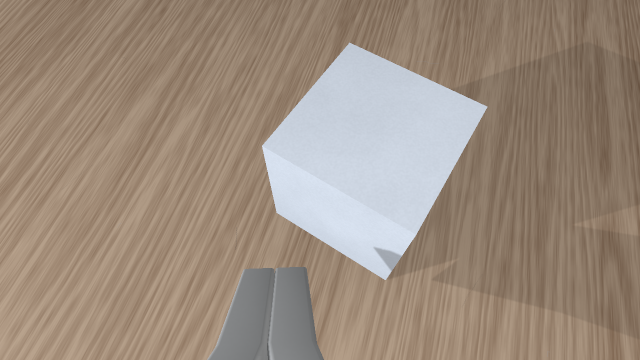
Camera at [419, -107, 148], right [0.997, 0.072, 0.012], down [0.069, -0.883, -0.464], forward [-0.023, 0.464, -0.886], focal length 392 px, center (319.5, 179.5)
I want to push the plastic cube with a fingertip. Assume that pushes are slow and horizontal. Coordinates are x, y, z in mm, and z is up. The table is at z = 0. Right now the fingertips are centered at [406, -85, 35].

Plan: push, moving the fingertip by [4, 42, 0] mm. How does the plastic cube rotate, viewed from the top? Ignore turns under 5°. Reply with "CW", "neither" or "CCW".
CW

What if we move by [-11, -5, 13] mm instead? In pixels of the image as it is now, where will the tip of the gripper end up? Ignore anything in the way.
[224, 299]
